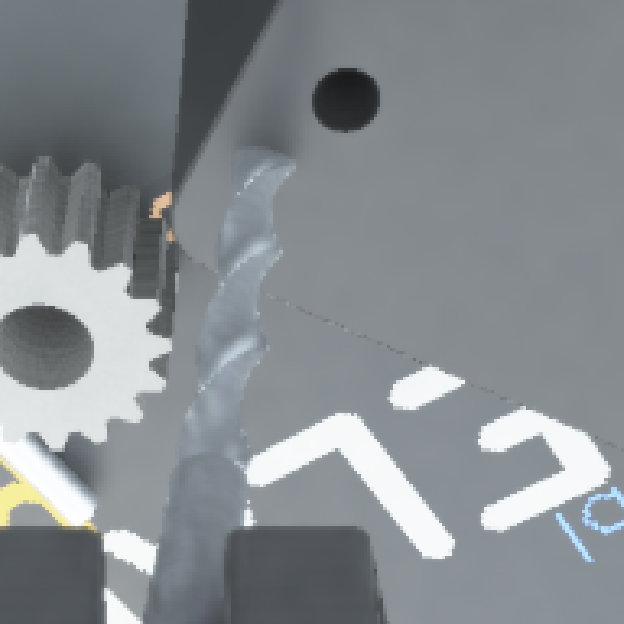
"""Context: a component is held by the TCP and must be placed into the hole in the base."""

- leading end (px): (264, 161)
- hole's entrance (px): (346, 100)
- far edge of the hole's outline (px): (346, 132)
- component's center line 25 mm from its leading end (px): (233, 344)
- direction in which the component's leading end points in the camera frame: [0.12, -0.71, 0.69]
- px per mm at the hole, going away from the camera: 12.4
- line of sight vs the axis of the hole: 27°
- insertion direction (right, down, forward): [0.05, -0.72, 0.69]
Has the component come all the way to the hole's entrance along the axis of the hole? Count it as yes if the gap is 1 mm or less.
yes
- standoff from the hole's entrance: 0.3 mm
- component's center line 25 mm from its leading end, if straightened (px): (261, 350)
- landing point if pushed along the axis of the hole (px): (264, 159)
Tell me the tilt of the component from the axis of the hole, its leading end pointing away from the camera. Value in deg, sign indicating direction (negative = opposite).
+1
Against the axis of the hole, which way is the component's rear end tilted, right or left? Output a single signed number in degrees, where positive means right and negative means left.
-4
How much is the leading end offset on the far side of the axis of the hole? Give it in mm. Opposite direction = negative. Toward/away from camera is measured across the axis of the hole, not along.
+4.5
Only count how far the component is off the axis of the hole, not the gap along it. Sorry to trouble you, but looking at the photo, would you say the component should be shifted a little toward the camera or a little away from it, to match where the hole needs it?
toward
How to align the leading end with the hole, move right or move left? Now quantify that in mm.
right, 6.3 mm
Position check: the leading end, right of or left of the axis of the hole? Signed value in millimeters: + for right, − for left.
-6.3
